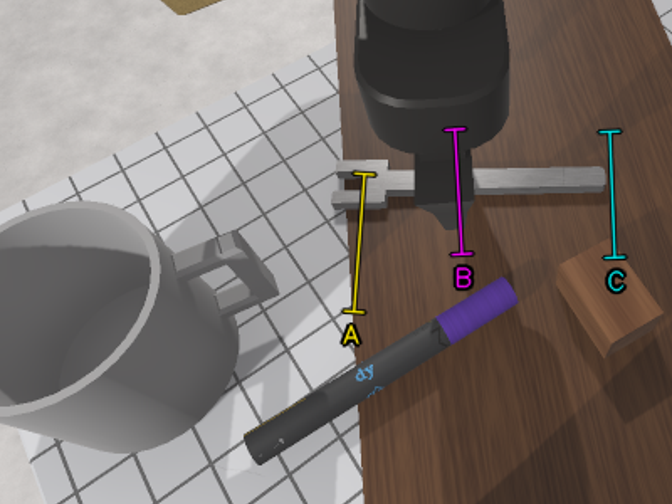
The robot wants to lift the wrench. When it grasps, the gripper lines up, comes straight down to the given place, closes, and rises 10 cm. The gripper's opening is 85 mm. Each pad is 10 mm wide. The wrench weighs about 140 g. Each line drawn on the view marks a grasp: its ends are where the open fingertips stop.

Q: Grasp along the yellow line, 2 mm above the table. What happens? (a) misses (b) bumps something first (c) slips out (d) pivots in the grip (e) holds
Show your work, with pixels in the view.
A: Open fingertips: [364, 174] and [354, 311]
Way in: a finger hits the wrench at [365, 168].
Answer: b
